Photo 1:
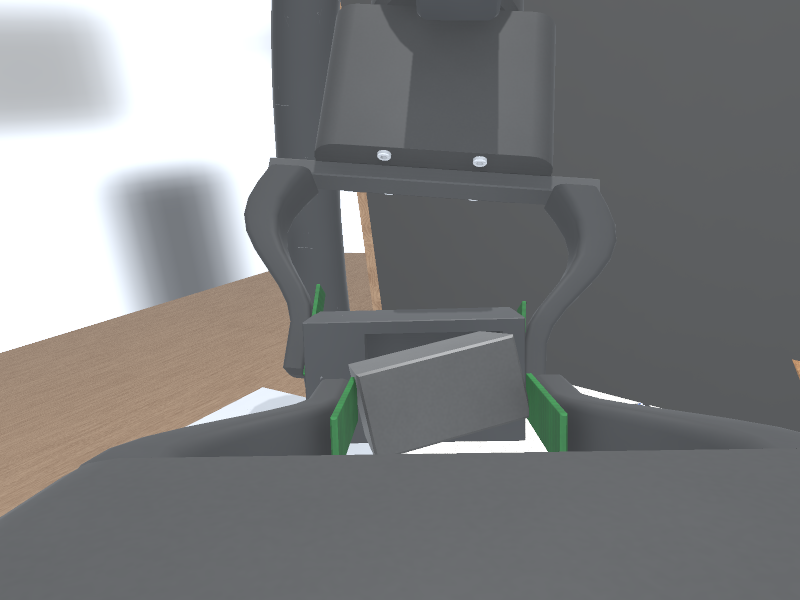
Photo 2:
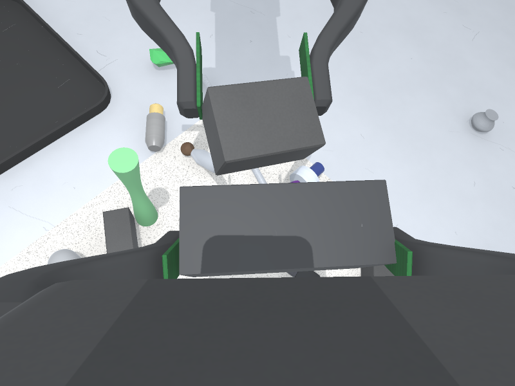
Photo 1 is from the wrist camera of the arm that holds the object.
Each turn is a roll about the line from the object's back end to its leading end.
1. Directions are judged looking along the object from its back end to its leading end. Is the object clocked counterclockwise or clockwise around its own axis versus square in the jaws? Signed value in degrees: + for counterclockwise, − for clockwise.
12.0
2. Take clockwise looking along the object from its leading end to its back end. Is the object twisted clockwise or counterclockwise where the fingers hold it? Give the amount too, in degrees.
Clockwise, 12.0 deg
